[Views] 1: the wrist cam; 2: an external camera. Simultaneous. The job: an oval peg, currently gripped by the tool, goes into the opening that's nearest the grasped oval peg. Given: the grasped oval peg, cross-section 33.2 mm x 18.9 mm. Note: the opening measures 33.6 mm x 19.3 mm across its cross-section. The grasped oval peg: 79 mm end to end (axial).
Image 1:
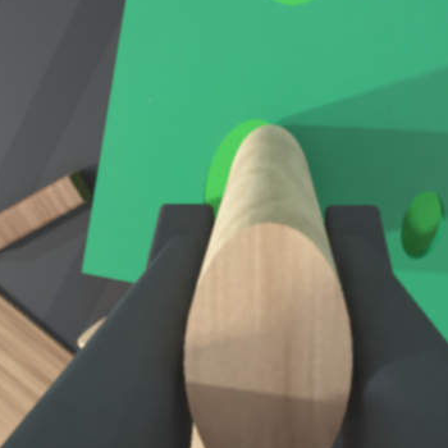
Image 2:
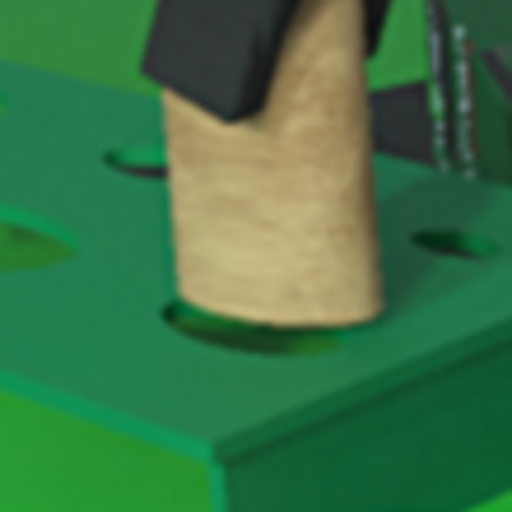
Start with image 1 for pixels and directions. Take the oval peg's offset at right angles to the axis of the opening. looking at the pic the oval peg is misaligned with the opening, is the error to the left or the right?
to the right
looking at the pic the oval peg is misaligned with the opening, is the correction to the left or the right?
to the left
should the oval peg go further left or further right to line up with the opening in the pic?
further left
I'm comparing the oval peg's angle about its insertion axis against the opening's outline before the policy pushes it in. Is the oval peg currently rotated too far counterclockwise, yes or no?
Yes.
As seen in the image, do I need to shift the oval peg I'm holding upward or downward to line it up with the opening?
upward
